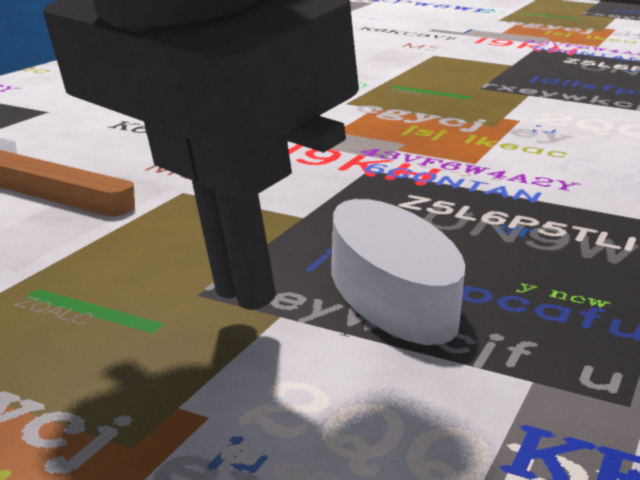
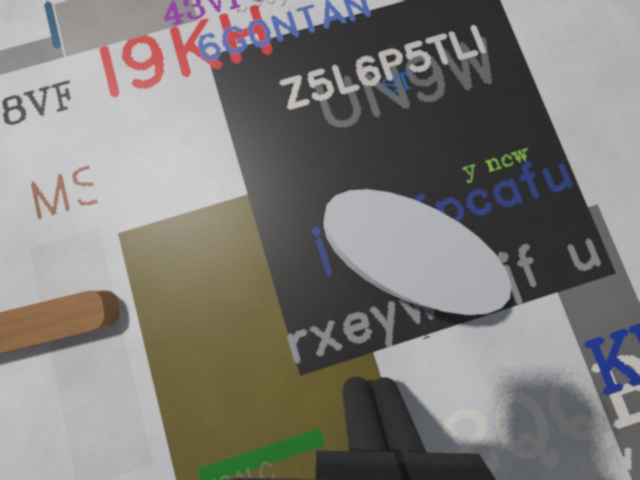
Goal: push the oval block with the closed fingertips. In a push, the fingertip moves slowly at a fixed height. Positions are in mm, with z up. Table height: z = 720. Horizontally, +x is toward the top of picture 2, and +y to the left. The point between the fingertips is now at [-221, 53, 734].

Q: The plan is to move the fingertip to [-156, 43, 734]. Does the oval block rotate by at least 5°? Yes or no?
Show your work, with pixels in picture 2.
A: The push goes from [370, 392] to [389, 242].
In picture 2, it goes mostly up.
The center of mass is at [409, 253].
The push's line passes left of the center of mass.
Pushing up, left of the center of mass, turns it clockwise.
Answer: Yes
